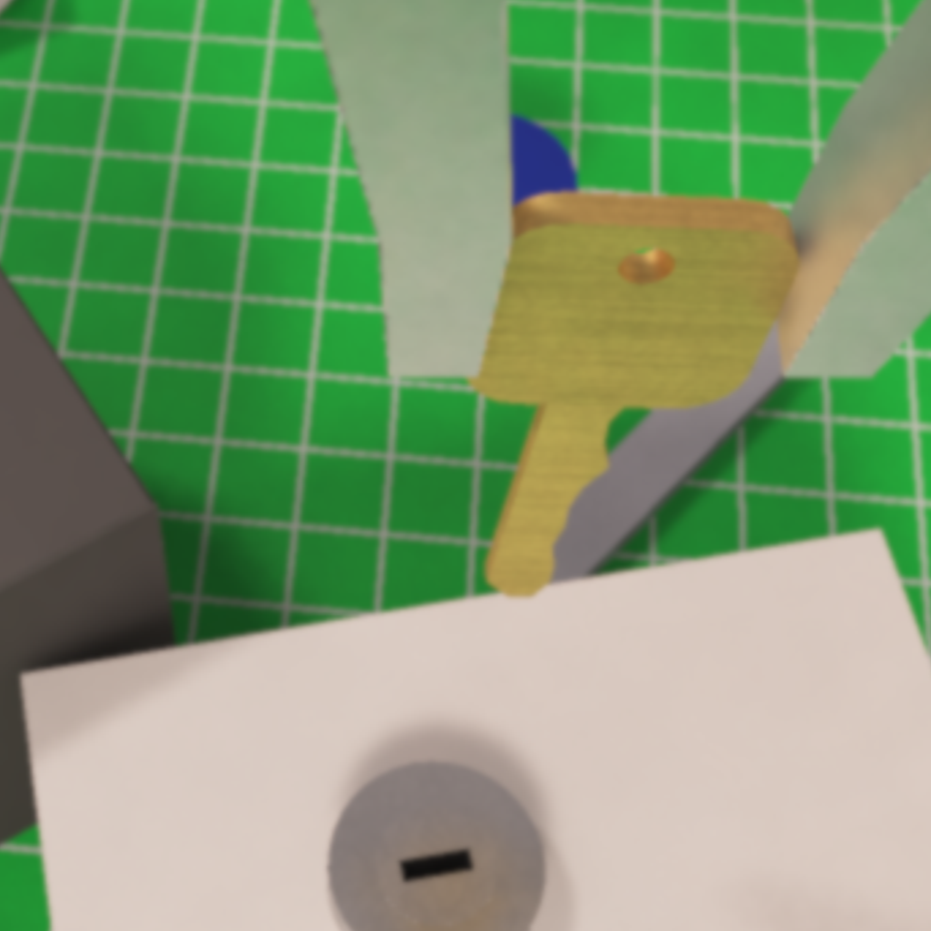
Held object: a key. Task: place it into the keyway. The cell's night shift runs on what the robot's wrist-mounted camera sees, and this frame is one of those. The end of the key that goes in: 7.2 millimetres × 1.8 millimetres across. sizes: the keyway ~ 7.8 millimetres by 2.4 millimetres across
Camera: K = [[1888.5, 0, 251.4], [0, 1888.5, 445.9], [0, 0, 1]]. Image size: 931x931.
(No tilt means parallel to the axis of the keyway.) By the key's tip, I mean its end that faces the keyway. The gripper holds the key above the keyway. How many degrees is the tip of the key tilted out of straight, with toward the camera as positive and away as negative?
+5°
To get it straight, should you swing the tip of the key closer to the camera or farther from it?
farther
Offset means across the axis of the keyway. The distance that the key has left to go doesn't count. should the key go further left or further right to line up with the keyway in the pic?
further left
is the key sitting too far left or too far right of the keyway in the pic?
too far right
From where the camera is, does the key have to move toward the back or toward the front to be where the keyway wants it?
front
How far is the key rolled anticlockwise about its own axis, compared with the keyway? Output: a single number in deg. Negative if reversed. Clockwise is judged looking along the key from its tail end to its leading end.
-10
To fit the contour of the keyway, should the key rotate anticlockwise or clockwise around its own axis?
anticlockwise
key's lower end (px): (518, 589)
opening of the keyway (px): (436, 865)
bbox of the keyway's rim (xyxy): [399, 848, 474, 882]
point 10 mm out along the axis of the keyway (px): (443, 837)
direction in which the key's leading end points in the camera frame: [-0.06, 0.55, 0.84]
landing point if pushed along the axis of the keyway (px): (481, 734)
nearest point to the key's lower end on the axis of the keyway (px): (466, 740)
